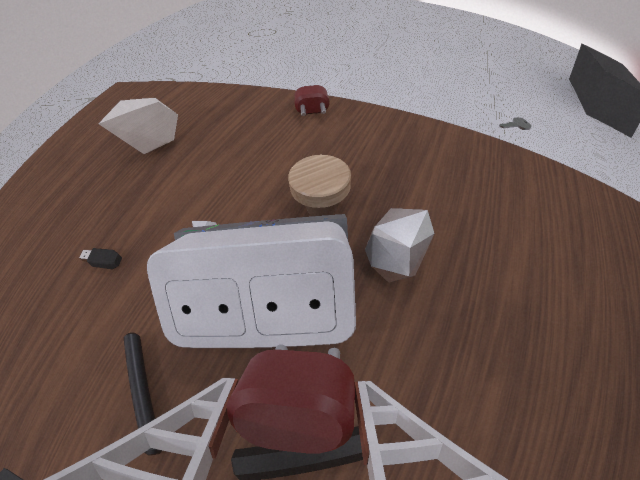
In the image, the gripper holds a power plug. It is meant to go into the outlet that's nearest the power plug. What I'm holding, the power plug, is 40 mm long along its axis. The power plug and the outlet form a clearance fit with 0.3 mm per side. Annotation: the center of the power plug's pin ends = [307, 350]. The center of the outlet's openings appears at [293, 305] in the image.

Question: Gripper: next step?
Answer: Tilt the power plug's tail end 6° right, pivoting on its tip. Twist it 4° counterclockwise, as seen from its tail end. Move the power plug 7.8 mm left and 3.4 mm closer to the camera. Then push it straight in.
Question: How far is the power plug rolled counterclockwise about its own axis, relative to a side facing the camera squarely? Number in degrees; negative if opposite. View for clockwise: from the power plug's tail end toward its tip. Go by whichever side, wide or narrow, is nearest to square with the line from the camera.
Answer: 13
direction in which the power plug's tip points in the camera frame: [0.11, -0.22, 0.97]
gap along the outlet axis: 29.0 mm
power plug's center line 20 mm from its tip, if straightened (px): [305, 385]
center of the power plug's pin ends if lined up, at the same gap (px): [287, 340]
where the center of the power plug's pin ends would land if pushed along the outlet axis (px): [310, 314]
